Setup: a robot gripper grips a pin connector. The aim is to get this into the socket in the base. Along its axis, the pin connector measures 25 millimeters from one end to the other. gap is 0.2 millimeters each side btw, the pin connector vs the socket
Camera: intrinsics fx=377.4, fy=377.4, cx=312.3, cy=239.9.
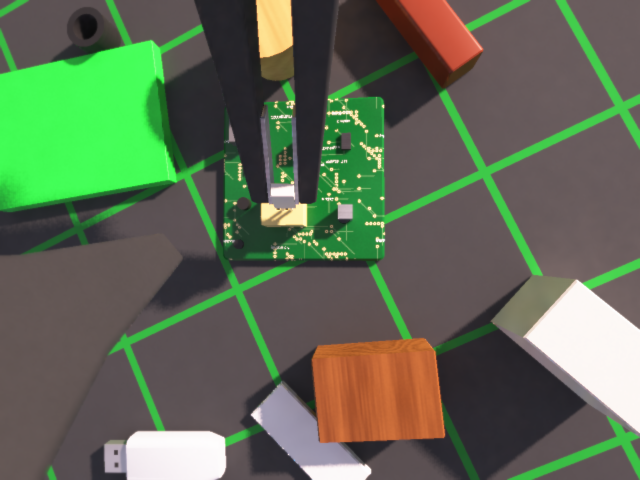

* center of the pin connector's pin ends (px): x=287, y=209
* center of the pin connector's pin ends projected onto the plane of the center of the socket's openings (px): x=287, y=209

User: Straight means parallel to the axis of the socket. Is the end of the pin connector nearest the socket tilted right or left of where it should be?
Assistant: left

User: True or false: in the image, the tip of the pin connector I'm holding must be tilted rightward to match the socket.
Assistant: True
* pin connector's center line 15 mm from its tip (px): x=284, y=198
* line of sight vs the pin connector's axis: 16.0 deg

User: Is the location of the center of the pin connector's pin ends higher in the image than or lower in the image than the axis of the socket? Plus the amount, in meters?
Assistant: 0.0007 m lower

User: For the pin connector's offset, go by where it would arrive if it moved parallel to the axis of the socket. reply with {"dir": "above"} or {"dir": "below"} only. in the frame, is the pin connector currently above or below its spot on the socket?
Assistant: {"dir": "below"}

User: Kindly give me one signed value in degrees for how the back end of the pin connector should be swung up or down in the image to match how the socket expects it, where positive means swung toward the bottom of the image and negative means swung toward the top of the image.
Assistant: +8.5°

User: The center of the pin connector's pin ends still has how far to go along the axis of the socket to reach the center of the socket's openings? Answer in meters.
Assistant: Can't tell exactly from nearly end-on: about 0.0000 to 0.0050 m. A side view would help.

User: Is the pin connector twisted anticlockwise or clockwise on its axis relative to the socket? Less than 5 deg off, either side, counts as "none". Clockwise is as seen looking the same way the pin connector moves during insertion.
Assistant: none
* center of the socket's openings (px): x=282, y=208
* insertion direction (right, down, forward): [0.12, 0.04, 0.99]
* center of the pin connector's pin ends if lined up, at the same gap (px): x=281, y=207
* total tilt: 10.7 deg
